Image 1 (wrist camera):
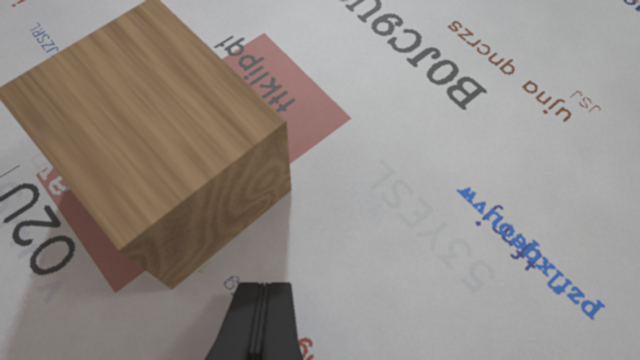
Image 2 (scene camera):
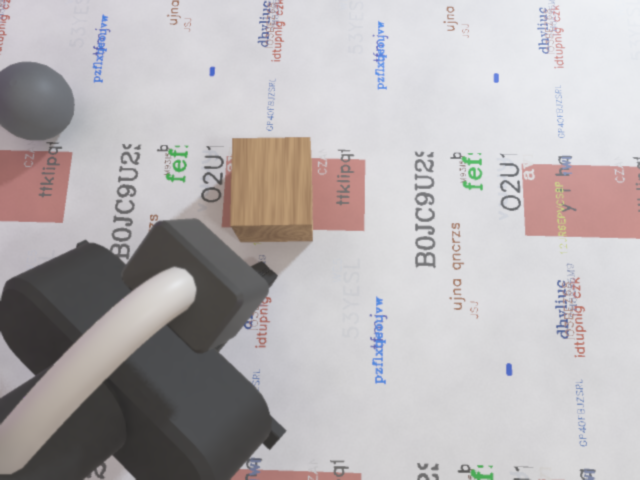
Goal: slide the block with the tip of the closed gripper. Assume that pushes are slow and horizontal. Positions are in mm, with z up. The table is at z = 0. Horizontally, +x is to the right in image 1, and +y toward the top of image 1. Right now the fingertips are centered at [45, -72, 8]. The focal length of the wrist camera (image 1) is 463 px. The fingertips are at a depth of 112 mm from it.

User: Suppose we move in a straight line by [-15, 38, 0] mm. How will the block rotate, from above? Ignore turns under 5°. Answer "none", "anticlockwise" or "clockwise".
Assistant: anticlockwise
